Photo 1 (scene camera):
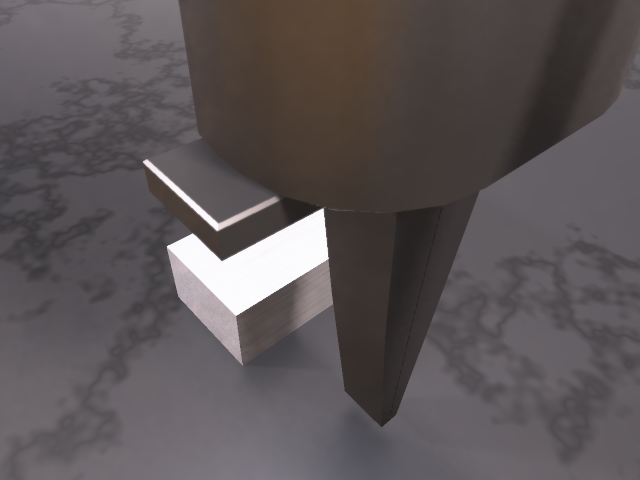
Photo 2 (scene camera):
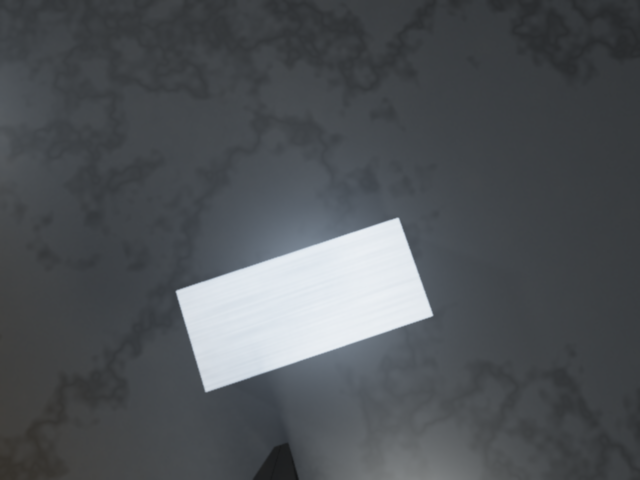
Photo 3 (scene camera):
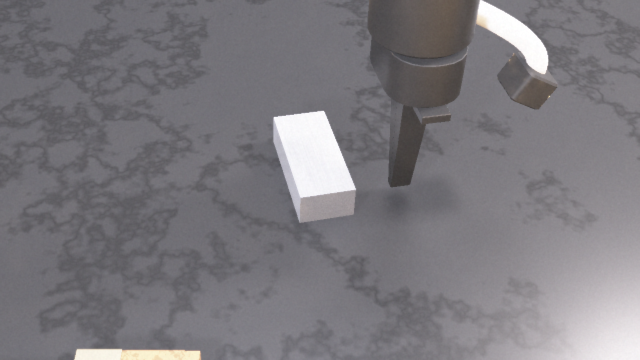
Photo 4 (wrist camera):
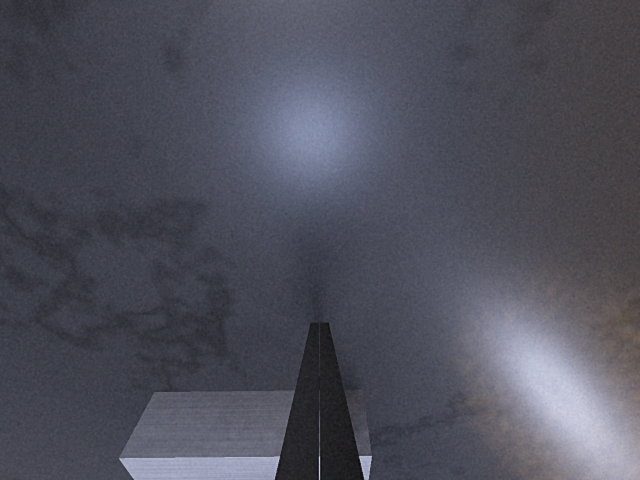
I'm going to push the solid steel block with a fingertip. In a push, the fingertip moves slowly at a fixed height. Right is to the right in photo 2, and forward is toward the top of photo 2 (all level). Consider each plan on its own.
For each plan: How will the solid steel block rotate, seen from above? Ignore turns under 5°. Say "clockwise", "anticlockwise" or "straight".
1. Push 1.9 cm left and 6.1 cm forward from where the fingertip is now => clockwise
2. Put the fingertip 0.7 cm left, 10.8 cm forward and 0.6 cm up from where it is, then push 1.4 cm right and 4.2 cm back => straight
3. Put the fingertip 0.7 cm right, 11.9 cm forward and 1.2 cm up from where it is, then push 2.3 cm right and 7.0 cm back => clockwise
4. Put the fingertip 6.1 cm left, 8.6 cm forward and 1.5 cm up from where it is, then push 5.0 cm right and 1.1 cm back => anticlockwise
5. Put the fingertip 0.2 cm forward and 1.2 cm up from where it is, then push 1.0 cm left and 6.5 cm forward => clockwise
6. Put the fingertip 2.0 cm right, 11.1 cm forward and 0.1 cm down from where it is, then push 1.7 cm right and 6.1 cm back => clockwise
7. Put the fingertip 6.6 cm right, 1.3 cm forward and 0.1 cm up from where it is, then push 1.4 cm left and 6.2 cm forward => anticlockwise
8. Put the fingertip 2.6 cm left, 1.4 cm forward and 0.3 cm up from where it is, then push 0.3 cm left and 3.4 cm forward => clockwise
